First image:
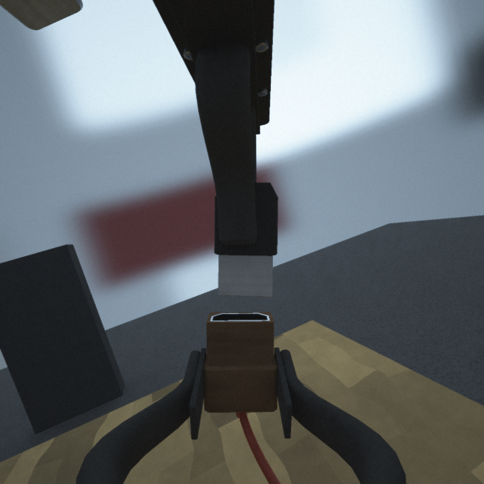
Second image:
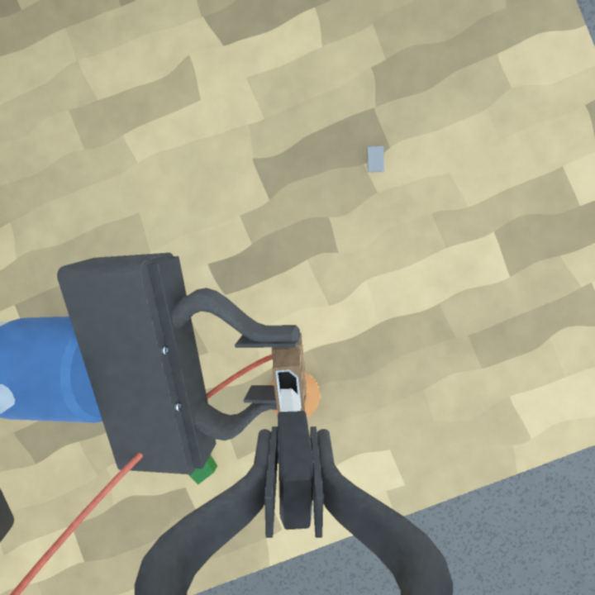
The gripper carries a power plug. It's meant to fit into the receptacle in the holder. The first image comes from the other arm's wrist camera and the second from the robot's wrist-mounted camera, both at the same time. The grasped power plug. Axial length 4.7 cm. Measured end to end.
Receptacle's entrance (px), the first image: (240, 317)
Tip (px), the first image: (245, 294)
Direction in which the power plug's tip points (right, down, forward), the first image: [-0.01, 1.00, 0.02]
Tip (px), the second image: (289, 410)
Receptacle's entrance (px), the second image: (289, 393)
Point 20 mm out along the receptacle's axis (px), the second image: (288, 421)
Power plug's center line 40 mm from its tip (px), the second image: (295, 487)
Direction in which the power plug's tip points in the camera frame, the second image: [-0.07, -0.32, 0.95]
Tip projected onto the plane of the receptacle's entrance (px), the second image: (289, 397)
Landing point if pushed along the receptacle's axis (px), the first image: (245, 316)

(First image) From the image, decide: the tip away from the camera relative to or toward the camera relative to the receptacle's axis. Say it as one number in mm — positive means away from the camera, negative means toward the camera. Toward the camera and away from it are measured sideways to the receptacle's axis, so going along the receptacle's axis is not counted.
0

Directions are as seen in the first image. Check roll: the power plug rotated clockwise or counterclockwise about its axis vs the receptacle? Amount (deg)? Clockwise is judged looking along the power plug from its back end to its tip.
Clockwise, 5°

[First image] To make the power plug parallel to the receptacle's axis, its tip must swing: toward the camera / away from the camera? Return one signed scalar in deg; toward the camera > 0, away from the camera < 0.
-3

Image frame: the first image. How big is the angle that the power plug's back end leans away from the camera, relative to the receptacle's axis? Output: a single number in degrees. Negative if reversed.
+3

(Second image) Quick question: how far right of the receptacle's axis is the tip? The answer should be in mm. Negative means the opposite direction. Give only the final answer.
0
